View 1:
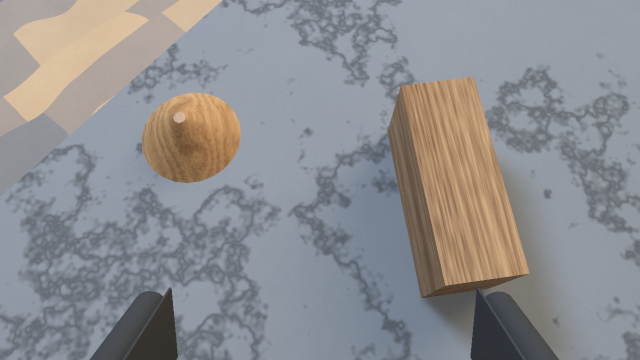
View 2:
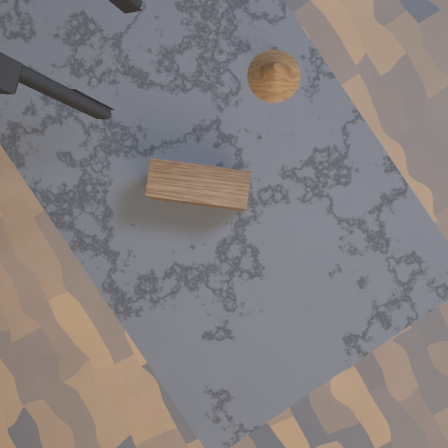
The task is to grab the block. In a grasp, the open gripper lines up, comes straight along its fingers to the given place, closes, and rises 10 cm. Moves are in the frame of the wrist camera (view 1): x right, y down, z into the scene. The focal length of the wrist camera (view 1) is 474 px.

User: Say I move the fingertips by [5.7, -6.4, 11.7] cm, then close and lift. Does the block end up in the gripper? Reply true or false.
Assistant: true

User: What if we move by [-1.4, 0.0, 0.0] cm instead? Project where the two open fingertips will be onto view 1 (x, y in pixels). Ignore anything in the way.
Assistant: [116, 322] and [414, 323]

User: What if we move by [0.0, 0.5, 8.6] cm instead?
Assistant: [236, 273] and [407, 273]

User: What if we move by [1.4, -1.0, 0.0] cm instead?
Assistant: [231, 280] and [530, 280]

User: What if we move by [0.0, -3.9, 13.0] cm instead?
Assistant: [251, 173] and [392, 172]

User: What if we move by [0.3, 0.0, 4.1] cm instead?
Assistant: [222, 285] and [442, 285]

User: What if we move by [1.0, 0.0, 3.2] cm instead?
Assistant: [237, 291] and [471, 291]
